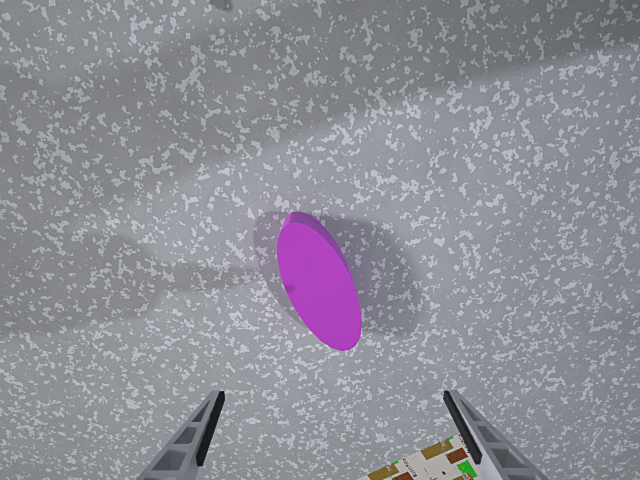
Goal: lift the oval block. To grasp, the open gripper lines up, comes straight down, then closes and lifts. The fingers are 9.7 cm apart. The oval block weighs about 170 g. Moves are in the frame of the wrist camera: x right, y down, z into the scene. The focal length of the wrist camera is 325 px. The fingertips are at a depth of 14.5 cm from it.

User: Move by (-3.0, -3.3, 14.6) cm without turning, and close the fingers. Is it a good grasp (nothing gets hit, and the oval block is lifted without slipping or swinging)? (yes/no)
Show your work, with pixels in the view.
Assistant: Open fingertips: (239, 279) and (348, 280)
Their height above the table: 0.9 cm
Way in: a finger hits the oval block at (353, 297).
Answer: no

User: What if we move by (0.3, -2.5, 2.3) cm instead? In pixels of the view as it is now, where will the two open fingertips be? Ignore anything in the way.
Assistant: (243, 323) and (431, 324)

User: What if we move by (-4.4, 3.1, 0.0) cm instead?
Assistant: (125, 464) and (345, 463)

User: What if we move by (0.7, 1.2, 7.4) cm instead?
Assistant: (267, 360) and (411, 360)

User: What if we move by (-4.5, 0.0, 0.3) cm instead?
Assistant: (126, 391) and (341, 390)
